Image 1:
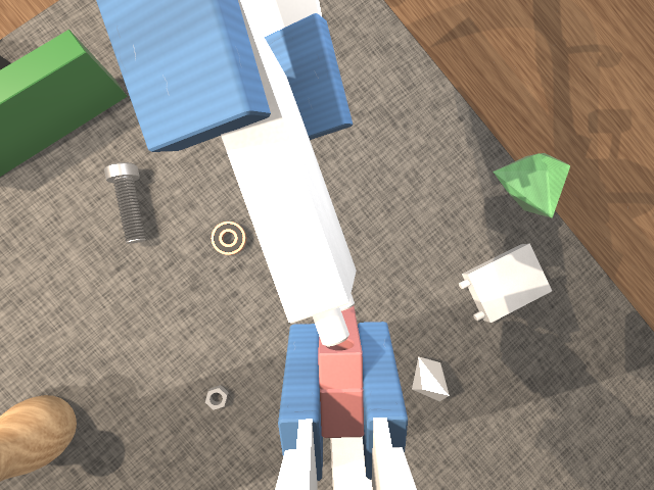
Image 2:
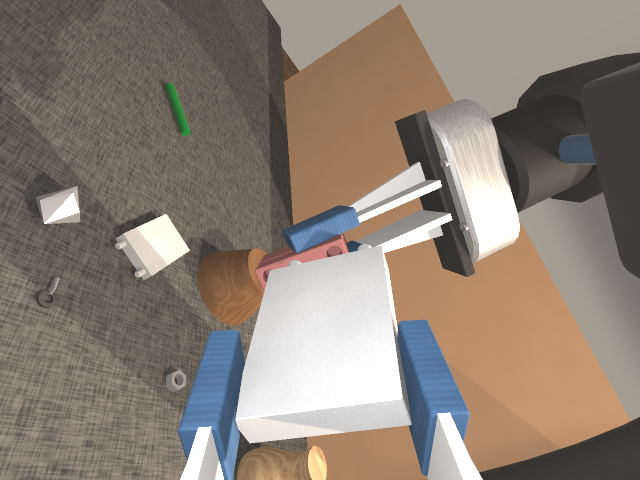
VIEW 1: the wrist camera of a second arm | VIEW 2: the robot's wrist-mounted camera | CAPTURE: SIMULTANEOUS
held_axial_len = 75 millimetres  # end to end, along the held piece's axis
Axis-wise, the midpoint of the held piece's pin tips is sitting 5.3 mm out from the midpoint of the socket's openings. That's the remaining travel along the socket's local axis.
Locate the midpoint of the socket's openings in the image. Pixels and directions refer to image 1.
[338, 321]
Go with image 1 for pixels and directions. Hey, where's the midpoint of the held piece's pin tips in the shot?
[341, 322]
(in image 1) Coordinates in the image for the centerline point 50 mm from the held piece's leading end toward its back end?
[277, 143]
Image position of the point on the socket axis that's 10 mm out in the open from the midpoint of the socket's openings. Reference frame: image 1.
[337, 289]
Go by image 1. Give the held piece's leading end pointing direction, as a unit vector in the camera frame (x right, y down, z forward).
[0.34, 0.94, 0.02]
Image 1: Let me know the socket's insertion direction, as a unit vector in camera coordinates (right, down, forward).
[0.04, 0.98, 0.17]
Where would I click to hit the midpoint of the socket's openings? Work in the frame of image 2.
[301, 265]
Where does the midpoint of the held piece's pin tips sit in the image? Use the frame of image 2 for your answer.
[329, 257]
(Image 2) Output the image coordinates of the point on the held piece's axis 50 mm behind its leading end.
[323, 349]
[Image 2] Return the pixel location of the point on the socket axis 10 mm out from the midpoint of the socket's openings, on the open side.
[299, 272]
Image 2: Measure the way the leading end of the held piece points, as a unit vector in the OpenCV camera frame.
[0.06, -0.56, 0.82]
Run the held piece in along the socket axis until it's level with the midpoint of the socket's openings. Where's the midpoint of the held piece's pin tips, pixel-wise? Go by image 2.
[329, 253]
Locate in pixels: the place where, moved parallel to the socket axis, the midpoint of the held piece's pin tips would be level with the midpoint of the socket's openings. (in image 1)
[342, 340]
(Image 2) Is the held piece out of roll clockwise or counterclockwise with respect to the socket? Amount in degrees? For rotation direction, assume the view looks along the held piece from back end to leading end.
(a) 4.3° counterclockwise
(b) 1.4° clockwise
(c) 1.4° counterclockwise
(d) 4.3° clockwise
d
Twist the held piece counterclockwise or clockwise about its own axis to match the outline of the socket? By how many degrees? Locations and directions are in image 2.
Counterclockwise, 4.3°
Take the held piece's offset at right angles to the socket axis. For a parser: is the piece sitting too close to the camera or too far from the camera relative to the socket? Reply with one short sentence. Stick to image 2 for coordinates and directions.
It is too close to the camera.
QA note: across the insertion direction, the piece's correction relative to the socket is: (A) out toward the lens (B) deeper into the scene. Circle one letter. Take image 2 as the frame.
B
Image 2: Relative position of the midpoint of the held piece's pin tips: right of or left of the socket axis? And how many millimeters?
Right, 11.7 mm
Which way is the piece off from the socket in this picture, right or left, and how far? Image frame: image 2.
Right, 11.7 mm
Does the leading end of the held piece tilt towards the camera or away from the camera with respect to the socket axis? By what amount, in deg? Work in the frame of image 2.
Towards, 19.4°
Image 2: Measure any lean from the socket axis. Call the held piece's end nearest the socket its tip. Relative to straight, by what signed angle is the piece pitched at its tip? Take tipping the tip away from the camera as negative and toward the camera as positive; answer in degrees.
+19.4°
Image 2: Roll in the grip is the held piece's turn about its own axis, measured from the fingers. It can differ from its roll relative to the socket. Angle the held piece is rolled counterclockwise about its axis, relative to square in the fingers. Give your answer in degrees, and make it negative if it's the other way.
16.4
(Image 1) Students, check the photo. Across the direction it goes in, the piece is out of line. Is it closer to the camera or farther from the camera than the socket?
Closer
